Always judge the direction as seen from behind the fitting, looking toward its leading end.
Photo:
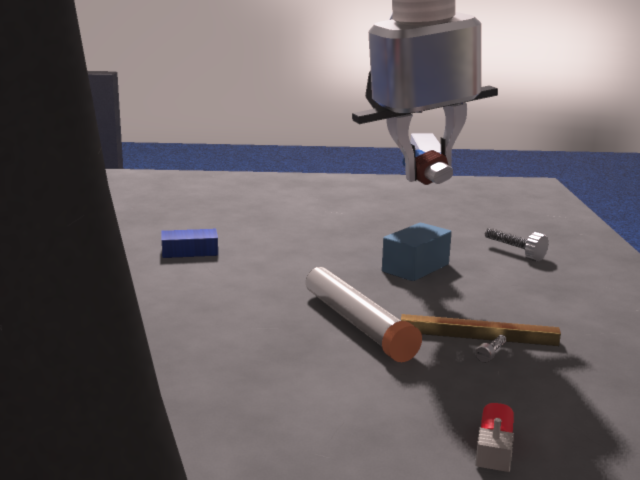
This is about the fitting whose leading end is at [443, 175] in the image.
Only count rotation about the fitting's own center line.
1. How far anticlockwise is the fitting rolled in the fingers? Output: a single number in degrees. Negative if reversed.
-13
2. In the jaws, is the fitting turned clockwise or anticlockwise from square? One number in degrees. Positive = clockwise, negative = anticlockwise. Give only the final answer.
13
